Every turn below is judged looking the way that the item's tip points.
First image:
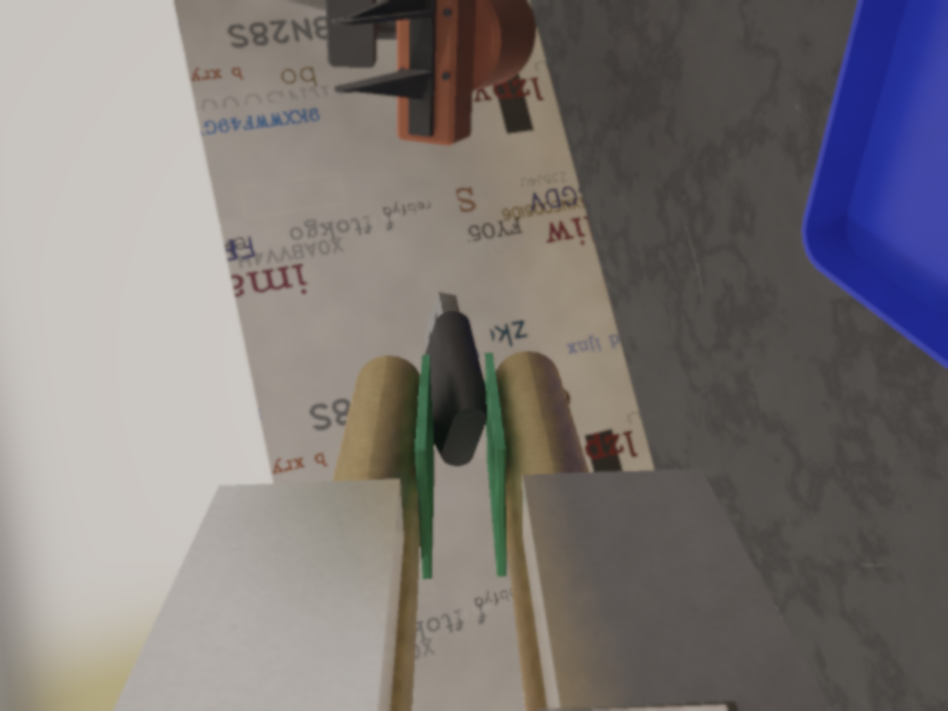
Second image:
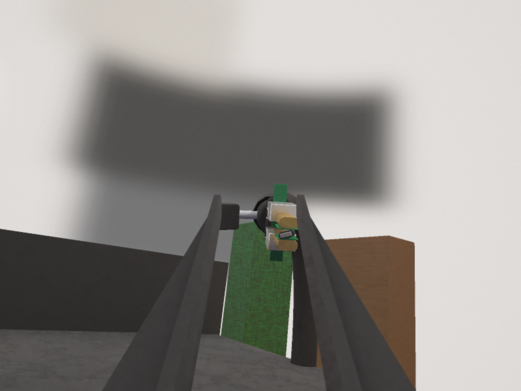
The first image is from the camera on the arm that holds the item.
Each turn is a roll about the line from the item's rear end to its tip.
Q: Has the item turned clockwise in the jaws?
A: yes
